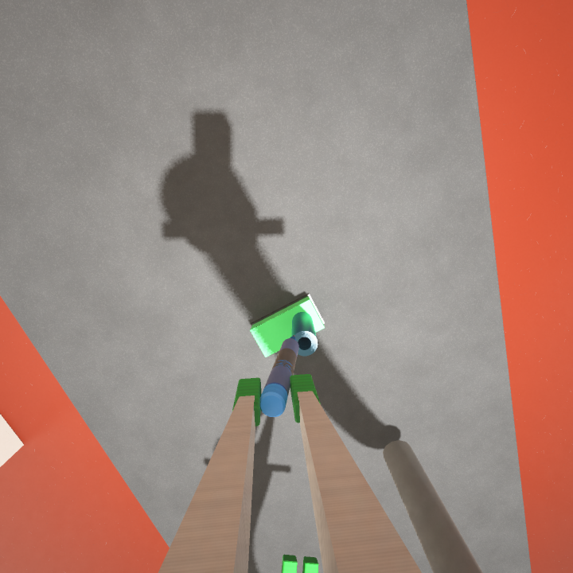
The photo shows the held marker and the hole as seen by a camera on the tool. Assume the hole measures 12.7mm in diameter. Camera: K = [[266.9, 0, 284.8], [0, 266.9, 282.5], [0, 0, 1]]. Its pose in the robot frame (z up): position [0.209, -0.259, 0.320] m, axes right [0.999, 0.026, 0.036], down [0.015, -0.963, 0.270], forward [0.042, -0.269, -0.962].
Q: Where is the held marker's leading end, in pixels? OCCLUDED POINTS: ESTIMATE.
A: (293, 335)
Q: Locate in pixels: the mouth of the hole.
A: (304, 343)
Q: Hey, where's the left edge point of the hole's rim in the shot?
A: (297, 343)
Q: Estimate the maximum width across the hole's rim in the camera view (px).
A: 14
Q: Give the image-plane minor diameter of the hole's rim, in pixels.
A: 13
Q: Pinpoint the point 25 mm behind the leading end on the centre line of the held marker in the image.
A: (289, 348)
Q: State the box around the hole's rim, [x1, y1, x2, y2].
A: [297, 337, 311, 350]
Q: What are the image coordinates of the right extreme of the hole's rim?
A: (311, 343)
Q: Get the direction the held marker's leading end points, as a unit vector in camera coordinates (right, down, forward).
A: [0.14, -0.14, 0.98]
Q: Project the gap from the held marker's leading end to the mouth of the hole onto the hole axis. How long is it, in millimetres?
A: Hard to tell from this far: roughly 28 to 54 mm. A closer look would help.
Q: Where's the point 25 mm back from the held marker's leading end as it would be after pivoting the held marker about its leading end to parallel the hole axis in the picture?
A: (293, 348)
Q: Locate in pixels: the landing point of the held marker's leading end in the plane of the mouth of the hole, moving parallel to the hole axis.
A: (293, 319)
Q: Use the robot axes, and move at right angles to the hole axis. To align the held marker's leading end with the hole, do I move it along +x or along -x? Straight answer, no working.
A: +x
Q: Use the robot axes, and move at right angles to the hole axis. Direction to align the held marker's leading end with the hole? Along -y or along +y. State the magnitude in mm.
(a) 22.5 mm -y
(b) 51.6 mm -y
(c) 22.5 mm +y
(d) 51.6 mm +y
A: a
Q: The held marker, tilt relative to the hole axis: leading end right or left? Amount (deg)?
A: 6° right
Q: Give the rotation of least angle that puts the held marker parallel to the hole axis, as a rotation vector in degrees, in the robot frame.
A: [0, 6, -1]
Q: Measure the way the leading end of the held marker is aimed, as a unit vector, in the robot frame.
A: [0.17, -0.13, -0.98]
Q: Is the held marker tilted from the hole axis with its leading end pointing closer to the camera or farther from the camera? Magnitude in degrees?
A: 1° farther
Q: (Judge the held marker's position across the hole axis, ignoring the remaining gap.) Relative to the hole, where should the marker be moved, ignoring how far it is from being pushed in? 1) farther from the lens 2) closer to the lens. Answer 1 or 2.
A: 1
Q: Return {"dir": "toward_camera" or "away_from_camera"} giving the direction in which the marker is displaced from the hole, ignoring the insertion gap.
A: {"dir": "toward_camera"}
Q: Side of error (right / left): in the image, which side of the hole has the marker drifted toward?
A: Left
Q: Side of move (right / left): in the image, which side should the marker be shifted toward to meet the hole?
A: Right
